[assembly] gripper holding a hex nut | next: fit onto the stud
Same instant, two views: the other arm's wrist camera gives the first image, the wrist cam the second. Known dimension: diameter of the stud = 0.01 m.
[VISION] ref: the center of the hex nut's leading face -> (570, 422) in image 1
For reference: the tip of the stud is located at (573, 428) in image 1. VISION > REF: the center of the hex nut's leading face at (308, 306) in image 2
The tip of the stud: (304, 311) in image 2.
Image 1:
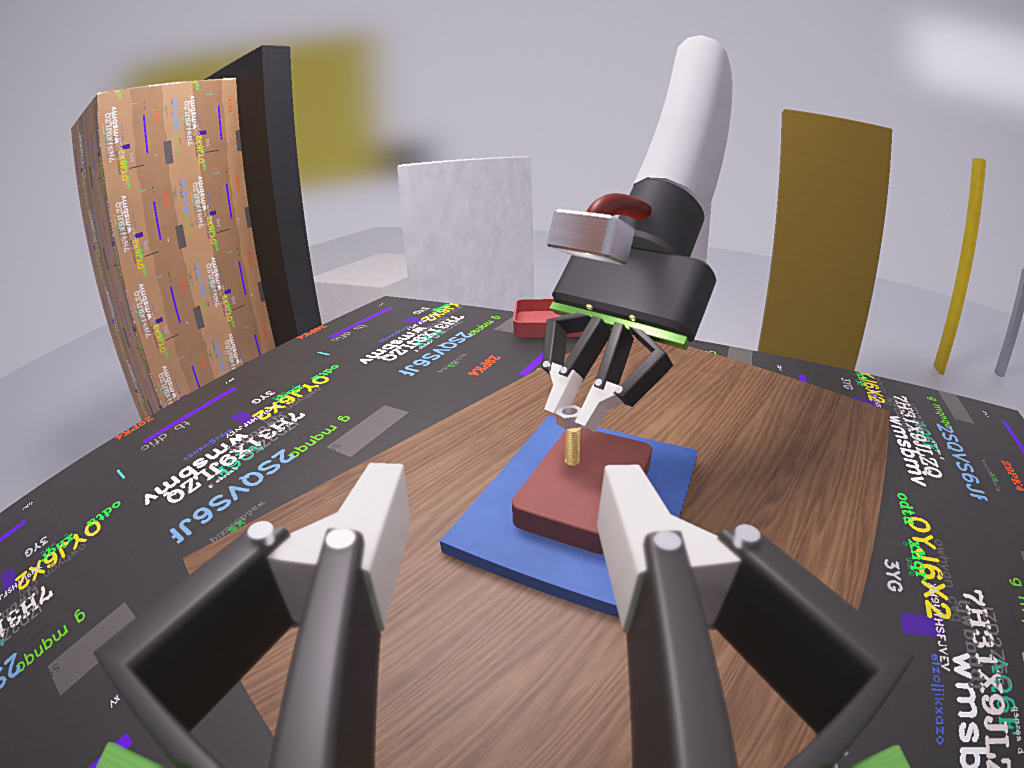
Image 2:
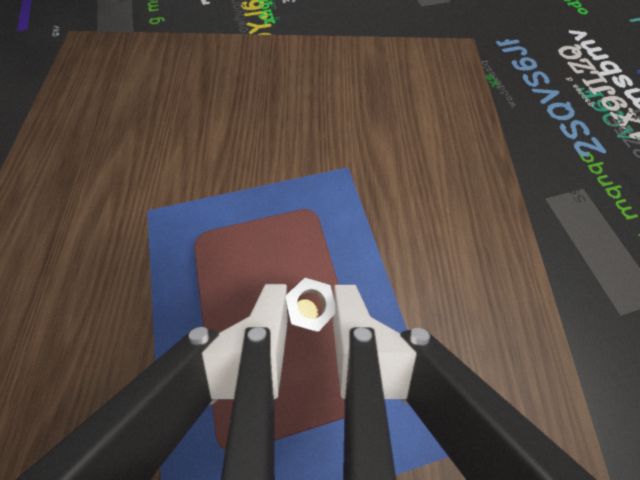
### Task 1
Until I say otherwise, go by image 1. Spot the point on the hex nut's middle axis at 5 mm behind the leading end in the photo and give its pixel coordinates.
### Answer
(570, 416)
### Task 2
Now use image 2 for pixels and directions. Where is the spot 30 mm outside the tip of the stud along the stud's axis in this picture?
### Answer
(303, 301)
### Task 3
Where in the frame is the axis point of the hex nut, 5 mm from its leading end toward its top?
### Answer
(310, 305)
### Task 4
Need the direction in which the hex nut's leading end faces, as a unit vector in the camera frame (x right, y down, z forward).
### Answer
[-0.13, 0.35, 0.93]
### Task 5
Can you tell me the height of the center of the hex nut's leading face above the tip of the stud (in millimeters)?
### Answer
4.2
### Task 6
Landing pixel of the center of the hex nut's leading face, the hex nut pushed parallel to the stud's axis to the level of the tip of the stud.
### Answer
(308, 307)
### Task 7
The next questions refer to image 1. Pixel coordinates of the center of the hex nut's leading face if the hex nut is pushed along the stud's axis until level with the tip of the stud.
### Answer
(570, 428)
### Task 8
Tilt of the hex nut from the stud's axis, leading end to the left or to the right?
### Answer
right
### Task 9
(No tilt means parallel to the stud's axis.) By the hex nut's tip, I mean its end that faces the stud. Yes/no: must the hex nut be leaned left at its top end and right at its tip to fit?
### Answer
no
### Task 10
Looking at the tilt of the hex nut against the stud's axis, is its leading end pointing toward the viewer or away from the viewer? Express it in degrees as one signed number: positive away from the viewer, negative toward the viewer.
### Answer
-3.7
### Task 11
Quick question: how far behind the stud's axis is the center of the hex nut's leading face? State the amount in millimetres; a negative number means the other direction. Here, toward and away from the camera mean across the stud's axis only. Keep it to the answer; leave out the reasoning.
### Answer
-0.3
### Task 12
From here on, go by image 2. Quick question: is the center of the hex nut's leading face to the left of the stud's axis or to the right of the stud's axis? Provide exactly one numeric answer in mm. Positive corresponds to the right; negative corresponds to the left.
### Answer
1.6
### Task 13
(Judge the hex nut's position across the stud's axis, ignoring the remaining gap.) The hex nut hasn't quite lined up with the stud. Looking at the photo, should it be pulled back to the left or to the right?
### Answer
It should be pulled back to the left.
